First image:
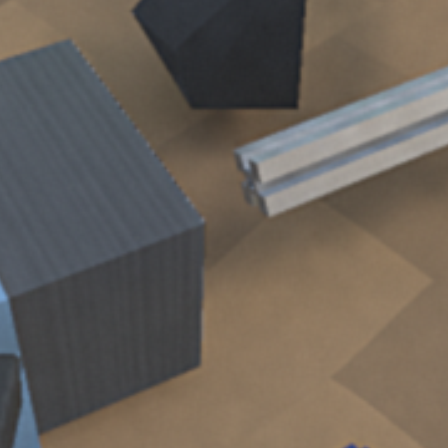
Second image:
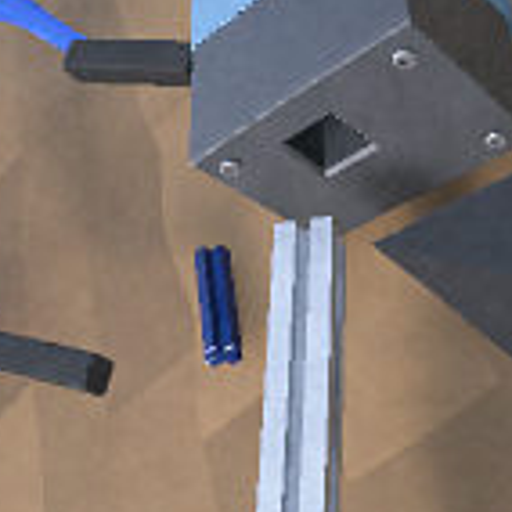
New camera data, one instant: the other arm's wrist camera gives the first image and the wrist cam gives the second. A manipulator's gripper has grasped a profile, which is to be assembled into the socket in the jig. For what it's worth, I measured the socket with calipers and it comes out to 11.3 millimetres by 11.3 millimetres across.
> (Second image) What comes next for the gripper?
Tilt the profile's tail end 4 degrees right, pivoting on its tip. Twist it 27 degrees counterclockwise, as seen from its tail end. Move the profile 4 mm right and 3 mm closer to the camera. Then slide it straight in.
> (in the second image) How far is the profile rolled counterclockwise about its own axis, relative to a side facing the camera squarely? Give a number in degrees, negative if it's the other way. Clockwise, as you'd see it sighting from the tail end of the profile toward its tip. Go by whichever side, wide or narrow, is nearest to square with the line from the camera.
16
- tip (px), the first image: [250, 183]
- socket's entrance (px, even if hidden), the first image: [146, 198]
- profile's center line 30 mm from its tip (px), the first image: [397, 124]
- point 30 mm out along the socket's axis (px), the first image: [295, 143]
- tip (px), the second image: [311, 237]
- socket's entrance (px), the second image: [328, 146]
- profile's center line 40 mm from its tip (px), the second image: [302, 448]
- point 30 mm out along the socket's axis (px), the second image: [337, 285]
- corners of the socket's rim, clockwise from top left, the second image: [283, 146], [330, 116], [372, 147], [325, 174]
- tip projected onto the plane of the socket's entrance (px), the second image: [306, 159]
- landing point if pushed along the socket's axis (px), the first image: [159, 217]
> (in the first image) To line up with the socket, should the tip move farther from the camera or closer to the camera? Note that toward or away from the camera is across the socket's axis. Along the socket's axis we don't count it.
farther
